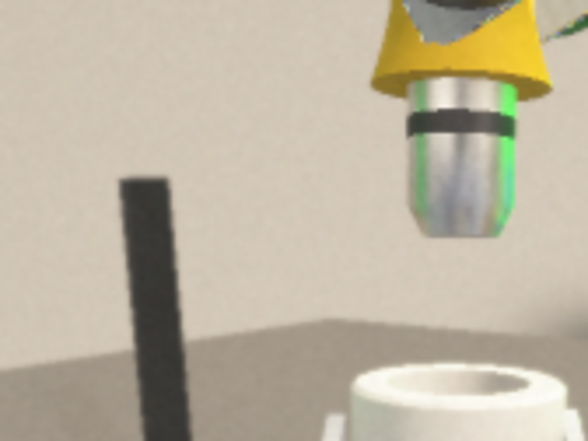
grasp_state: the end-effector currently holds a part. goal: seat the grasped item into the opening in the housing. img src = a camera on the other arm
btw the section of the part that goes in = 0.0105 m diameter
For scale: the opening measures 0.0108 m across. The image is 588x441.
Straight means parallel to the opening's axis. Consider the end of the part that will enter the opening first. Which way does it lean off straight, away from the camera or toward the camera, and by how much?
Toward the camera, 7°

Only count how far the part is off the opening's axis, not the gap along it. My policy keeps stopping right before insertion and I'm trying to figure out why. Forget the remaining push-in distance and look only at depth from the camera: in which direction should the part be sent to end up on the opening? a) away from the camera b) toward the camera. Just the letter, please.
b

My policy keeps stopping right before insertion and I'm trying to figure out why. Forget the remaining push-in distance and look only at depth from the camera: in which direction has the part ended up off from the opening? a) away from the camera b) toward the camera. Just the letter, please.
a
